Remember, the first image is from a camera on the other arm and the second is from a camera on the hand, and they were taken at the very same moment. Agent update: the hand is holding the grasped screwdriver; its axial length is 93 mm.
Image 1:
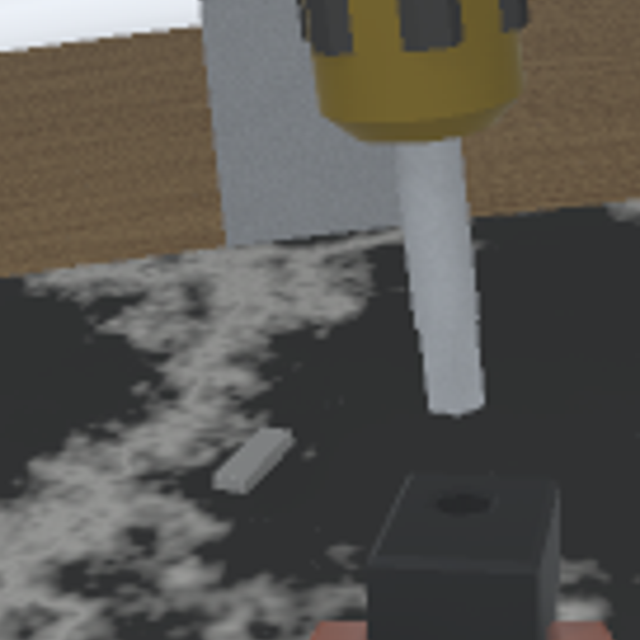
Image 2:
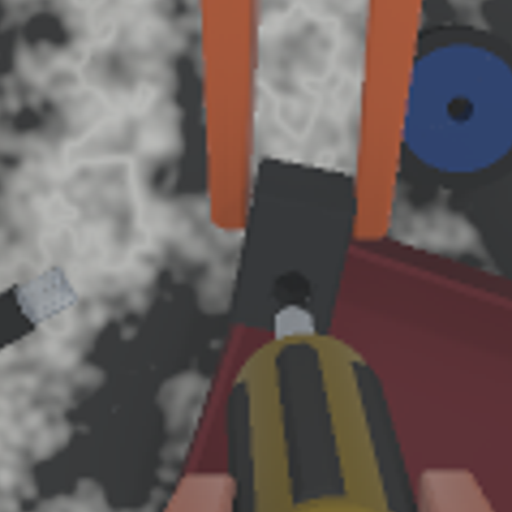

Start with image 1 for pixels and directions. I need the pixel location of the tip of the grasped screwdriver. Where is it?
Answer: [456, 405]
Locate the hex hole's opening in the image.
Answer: [462, 500]
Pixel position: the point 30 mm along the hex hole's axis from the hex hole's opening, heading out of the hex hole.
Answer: [458, 239]
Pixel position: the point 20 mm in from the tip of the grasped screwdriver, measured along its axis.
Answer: [436, 232]
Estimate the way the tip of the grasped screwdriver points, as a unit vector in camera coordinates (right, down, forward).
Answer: [0.10, 0.89, 0.43]
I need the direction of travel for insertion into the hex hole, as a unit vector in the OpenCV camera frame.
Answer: [0.01, 0.93, 0.38]
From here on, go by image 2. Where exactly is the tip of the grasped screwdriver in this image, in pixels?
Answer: [292, 323]
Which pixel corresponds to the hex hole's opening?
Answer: [292, 291]
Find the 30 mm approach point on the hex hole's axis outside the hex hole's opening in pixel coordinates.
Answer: [284, 362]
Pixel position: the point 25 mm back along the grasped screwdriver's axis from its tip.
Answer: [301, 377]
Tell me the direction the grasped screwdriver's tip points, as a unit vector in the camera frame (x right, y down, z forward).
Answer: [-0.08, -0.33, 0.94]
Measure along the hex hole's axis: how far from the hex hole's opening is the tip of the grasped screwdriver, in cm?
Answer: 1.08 cm
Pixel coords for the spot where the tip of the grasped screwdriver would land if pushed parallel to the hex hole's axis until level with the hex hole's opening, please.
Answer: [295, 300]
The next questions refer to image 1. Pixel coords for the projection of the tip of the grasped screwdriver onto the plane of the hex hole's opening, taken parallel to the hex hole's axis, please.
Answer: [457, 495]
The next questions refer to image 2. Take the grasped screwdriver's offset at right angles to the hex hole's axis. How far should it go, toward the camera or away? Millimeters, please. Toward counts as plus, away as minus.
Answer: +1.5 mm
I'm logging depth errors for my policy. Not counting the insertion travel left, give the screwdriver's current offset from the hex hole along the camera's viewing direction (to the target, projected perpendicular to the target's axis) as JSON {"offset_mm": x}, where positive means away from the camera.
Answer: {"offset_mm": 1.5}
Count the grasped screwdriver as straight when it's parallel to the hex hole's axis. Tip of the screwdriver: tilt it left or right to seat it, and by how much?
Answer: Right by 5°
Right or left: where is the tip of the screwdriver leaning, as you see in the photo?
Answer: left
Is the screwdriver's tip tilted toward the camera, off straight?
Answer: No.
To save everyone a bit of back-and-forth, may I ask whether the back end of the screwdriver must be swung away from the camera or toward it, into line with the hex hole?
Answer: Away
